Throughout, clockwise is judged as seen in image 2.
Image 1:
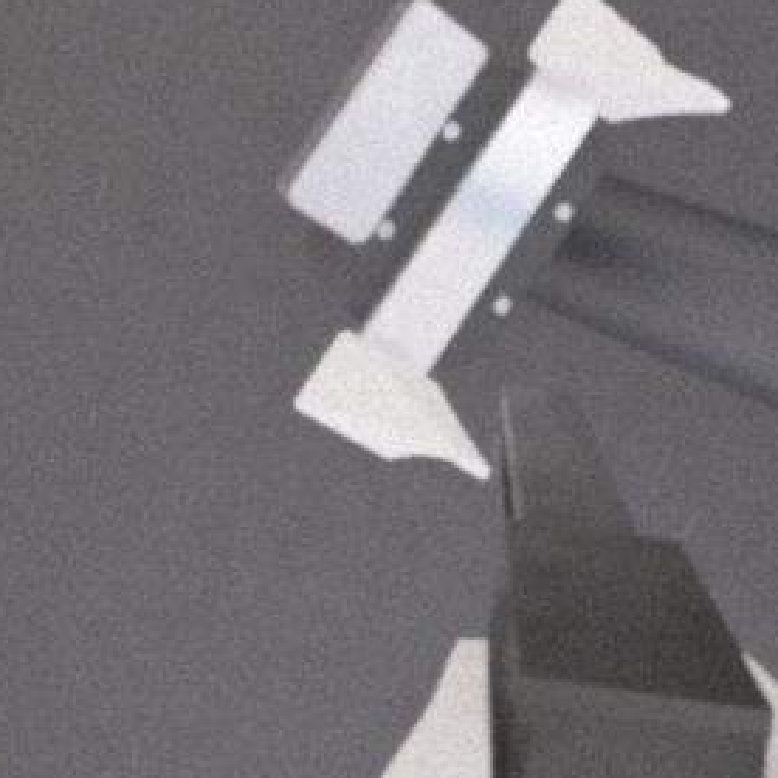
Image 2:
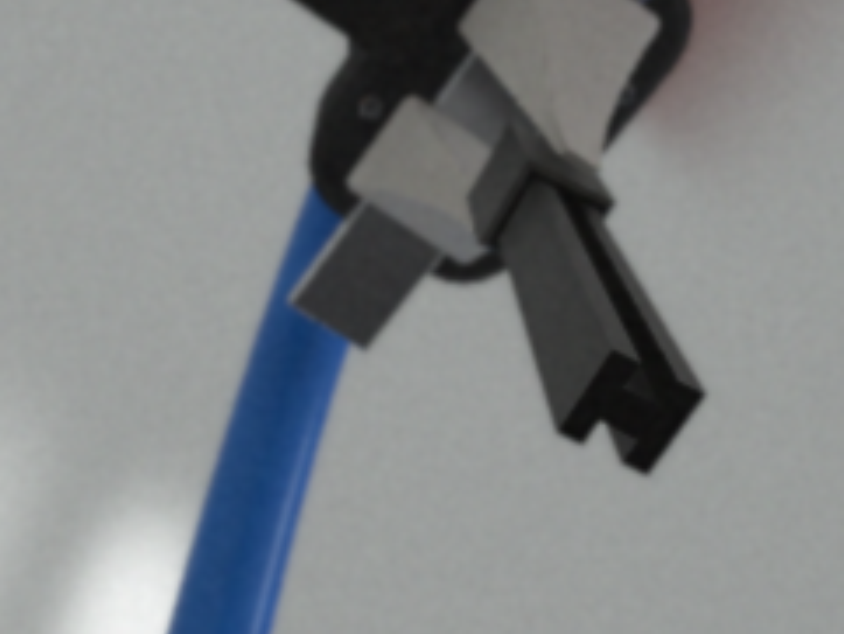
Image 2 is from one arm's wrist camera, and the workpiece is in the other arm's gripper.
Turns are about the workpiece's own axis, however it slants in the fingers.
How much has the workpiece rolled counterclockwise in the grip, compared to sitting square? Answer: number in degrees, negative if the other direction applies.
8
